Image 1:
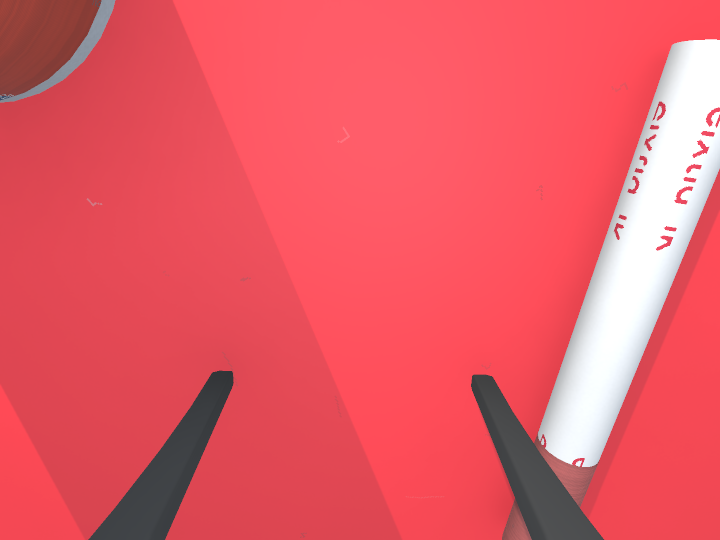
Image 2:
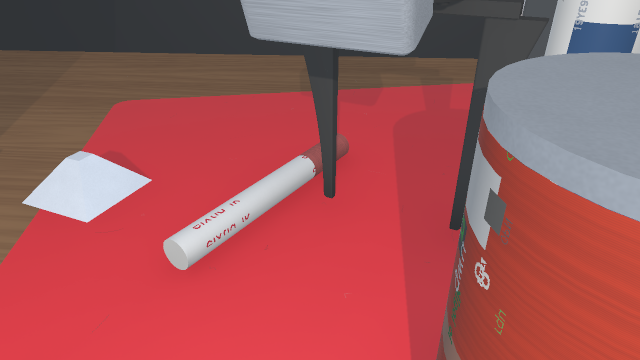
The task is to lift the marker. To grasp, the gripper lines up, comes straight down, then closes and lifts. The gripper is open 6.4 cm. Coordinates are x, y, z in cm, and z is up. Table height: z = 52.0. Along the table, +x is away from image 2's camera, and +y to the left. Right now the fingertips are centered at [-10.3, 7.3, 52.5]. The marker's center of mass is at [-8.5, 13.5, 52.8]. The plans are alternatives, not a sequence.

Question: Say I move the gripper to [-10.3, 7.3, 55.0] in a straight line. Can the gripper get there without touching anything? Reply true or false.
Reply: true

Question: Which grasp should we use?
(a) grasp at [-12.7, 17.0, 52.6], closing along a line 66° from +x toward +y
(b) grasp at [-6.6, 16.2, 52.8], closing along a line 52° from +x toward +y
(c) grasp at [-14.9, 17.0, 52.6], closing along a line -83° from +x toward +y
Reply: (a)

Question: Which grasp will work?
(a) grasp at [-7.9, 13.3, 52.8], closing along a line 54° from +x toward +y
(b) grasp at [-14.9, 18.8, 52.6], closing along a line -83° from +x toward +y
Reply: (a)

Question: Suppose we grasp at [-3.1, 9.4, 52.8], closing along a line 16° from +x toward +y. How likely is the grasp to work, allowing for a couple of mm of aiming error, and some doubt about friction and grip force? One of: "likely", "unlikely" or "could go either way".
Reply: unlikely
